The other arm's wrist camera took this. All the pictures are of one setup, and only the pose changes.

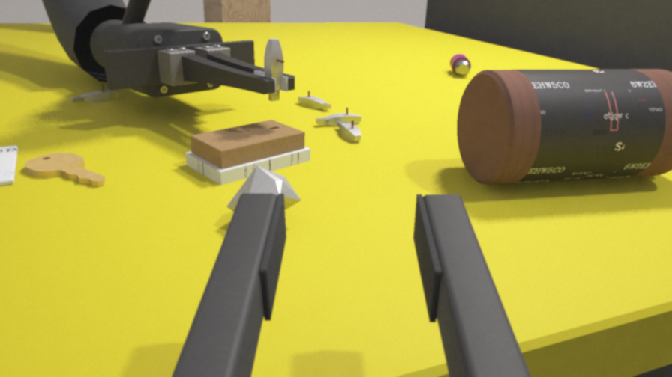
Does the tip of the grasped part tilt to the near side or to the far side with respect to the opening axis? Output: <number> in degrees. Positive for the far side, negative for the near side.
0

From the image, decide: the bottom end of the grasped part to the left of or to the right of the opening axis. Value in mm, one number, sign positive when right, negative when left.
0.0

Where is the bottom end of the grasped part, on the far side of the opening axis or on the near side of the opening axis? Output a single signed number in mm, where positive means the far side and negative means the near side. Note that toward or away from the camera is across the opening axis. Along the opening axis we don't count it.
-0.1

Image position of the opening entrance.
[274, 127]

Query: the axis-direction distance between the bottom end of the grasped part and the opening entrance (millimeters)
15.4

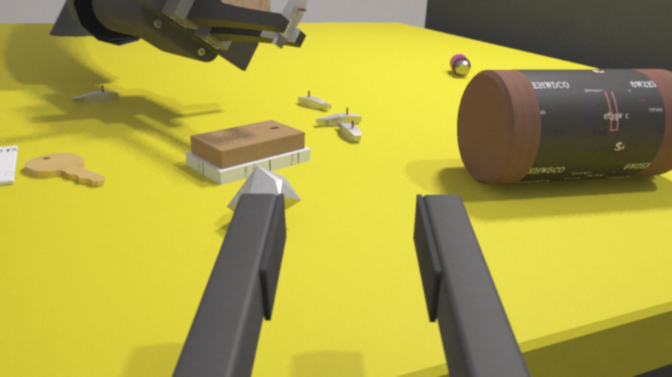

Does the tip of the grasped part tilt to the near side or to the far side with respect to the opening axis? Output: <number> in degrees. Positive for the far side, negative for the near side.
-23

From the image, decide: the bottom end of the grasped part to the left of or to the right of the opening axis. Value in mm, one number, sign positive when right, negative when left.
1.7

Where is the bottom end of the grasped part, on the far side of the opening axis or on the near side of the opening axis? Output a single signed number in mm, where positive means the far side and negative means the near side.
0.9

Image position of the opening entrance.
[274, 127]

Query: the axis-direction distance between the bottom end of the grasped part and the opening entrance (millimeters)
43.8

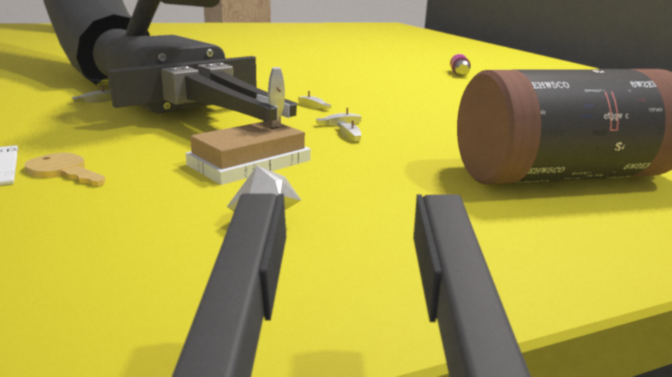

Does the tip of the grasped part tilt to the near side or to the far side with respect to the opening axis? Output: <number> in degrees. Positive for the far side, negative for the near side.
0

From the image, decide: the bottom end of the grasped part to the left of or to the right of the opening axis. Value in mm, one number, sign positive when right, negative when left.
0.9

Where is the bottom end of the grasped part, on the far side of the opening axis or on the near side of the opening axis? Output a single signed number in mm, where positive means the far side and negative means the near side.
0.8

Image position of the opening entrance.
[274, 127]

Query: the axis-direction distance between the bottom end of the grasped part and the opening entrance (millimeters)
0.6

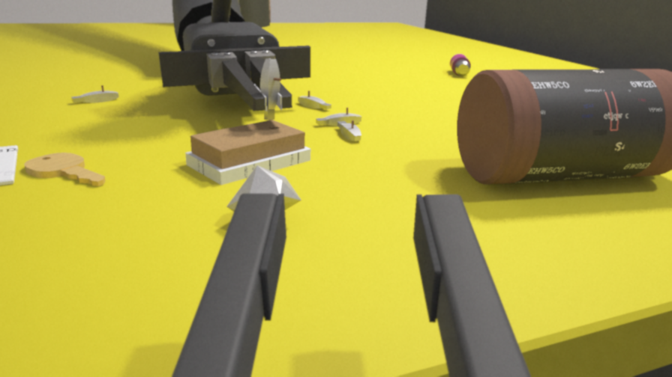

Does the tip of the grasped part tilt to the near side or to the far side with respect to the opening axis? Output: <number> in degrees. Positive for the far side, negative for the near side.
-9

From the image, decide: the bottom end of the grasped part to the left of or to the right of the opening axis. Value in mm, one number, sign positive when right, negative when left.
-2.7

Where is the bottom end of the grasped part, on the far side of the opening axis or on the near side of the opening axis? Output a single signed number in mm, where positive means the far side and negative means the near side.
-2.0

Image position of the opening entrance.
[274, 127]

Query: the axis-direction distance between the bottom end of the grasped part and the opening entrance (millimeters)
5.2

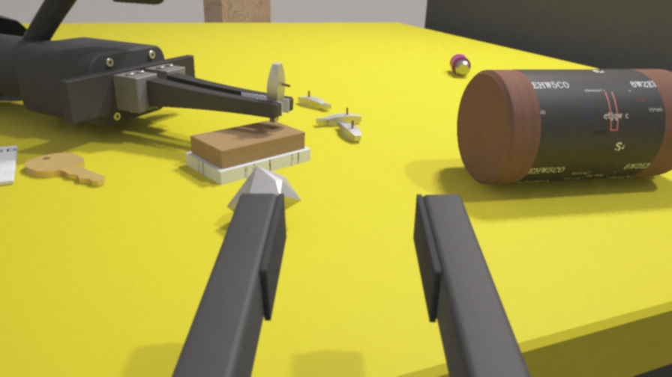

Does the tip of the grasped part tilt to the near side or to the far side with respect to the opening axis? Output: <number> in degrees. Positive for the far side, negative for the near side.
6

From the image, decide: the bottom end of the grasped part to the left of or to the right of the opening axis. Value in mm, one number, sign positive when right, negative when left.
-0.1

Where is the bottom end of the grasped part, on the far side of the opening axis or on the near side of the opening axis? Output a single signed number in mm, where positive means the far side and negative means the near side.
0.0

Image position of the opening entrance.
[274, 127]

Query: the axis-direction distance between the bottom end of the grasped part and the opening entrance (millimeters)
3.9

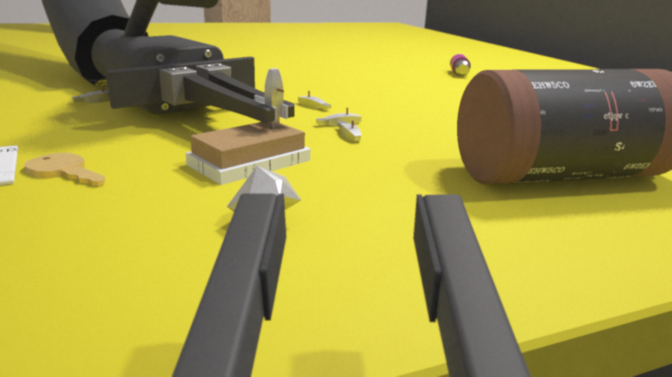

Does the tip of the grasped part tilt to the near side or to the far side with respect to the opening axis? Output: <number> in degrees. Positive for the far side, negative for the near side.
0

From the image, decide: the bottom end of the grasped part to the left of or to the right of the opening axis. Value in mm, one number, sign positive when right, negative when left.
0.0

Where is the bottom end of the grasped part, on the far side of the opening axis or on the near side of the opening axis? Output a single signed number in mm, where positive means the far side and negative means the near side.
0.0

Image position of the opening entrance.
[274, 127]

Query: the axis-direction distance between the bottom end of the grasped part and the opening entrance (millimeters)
0.2

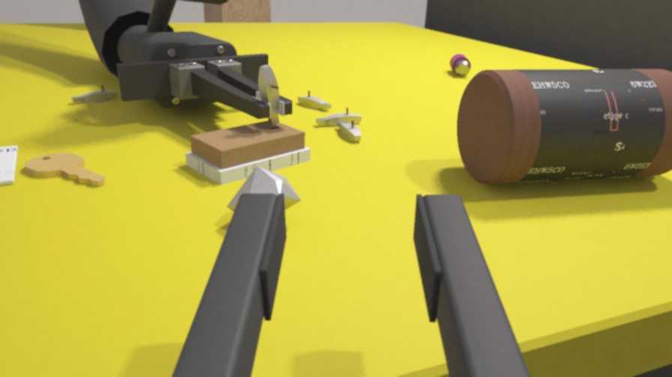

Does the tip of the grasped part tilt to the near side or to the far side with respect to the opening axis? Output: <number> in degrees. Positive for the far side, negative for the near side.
5

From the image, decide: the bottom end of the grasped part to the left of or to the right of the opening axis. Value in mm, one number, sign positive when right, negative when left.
0.0

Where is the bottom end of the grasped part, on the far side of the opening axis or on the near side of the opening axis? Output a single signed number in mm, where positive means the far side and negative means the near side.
0.0

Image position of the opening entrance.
[274, 127]

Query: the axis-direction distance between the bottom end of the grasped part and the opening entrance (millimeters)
2.5

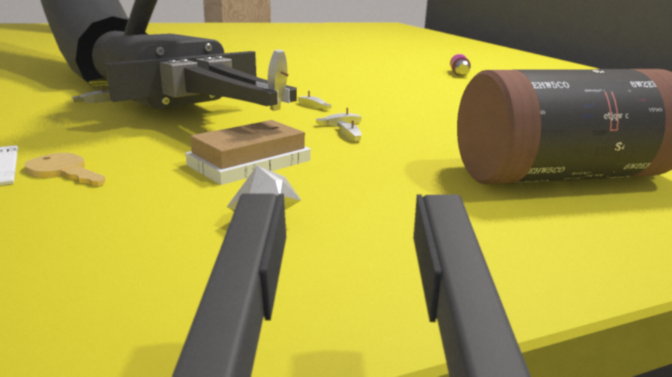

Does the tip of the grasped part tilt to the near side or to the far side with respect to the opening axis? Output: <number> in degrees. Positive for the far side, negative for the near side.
7

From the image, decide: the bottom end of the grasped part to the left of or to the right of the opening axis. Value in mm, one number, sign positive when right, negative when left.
0.5

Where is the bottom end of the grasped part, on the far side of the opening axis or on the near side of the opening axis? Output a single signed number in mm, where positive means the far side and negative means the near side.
-1.4

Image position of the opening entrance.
[274, 127]

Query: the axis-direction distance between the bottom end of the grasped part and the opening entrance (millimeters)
10.7
